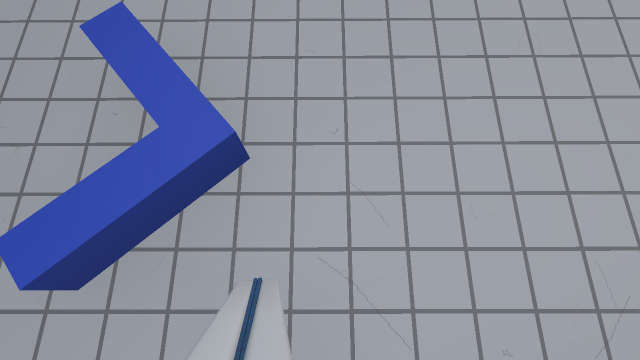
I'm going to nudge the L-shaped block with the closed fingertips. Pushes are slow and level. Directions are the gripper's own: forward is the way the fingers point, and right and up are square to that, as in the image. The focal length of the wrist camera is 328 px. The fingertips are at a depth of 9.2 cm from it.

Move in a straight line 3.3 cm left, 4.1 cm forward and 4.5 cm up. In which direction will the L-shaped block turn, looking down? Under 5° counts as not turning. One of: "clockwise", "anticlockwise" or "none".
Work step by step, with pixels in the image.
The push goes from (259, 290) to (168, 103).
In the image, it goes mostly up.
The center of mass is at (146, 141). Projected to the push's height, it's at (140, 136).
The push's line passes right of the center of mass.
Pushing up, right of the center of mass, turns it counterclockwise.
Answer: anticlockwise
